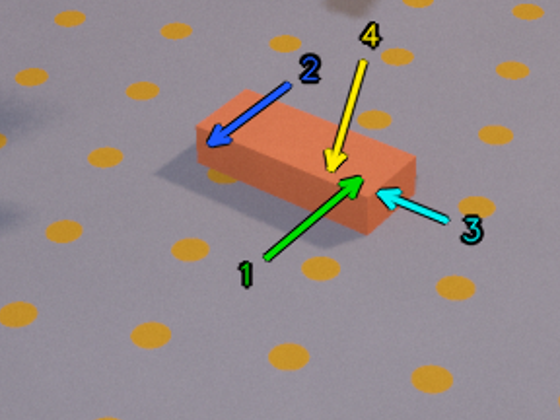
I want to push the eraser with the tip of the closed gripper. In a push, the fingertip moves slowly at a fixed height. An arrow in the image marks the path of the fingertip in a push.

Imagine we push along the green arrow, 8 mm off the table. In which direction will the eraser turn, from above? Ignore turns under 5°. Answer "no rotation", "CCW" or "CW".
CCW
